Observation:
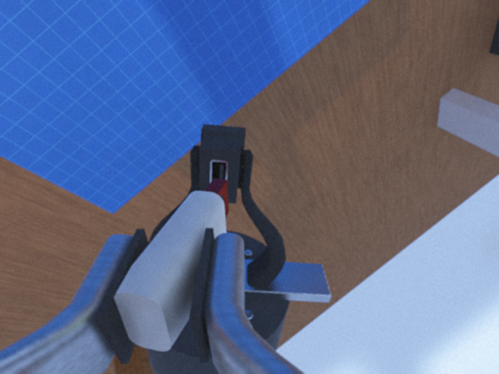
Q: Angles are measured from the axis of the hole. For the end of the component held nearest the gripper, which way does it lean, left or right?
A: left

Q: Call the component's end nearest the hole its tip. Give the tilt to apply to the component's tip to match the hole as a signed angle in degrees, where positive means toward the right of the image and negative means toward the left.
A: -13°

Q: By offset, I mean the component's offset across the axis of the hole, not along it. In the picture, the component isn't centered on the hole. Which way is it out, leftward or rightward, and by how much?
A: Rightward, 2.0 mm

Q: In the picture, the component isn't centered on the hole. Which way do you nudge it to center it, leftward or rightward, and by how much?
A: Leftward, 2.0 mm

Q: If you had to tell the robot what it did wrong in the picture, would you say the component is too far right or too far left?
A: I'd say it's too far right.

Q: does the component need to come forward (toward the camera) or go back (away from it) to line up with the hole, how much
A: back, 0.9 mm

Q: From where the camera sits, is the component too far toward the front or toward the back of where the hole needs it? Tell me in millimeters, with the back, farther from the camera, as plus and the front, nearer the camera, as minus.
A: -0.9 mm

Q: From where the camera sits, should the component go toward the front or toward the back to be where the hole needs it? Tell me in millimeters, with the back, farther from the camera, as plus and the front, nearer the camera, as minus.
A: +0.9 mm

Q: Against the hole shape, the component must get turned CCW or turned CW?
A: CW

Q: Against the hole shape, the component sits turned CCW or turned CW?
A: CCW

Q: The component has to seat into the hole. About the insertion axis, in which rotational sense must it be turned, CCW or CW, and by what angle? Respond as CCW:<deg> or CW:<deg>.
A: CW:6
